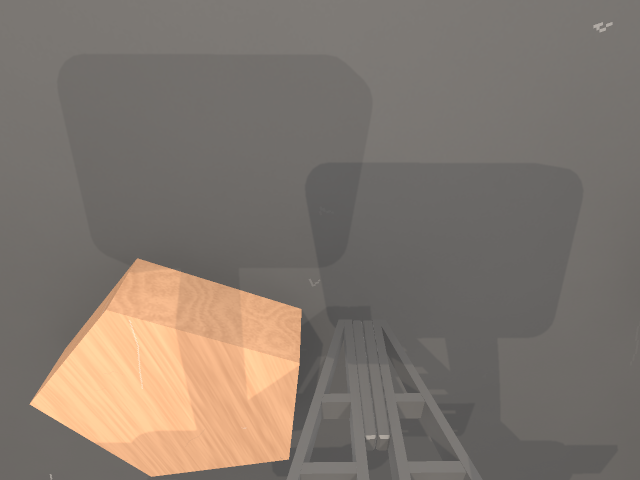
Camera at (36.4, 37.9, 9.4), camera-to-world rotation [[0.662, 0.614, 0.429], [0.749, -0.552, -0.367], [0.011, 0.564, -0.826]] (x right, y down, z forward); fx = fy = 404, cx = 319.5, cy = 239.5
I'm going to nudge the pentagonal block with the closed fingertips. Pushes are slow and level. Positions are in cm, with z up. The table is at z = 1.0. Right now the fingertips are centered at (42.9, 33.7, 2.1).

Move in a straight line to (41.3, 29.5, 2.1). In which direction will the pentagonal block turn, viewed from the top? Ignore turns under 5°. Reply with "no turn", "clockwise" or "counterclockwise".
counterclockwise

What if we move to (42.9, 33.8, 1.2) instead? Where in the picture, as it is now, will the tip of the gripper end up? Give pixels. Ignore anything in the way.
(364, 300)

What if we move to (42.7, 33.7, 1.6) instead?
(356, 311)

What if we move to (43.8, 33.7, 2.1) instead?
(383, 345)

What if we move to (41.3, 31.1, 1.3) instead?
(252, 320)
